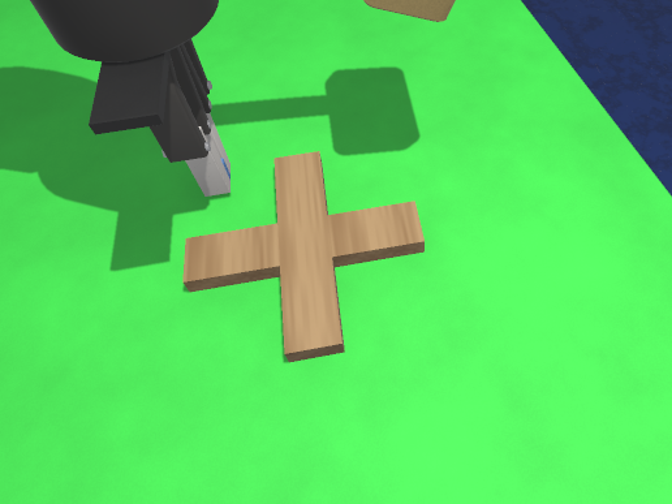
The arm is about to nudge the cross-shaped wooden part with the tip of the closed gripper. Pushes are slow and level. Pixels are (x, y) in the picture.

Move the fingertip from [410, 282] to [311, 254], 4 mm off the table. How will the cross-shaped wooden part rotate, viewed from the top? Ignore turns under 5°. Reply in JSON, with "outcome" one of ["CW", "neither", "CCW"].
{"outcome": "neither"}
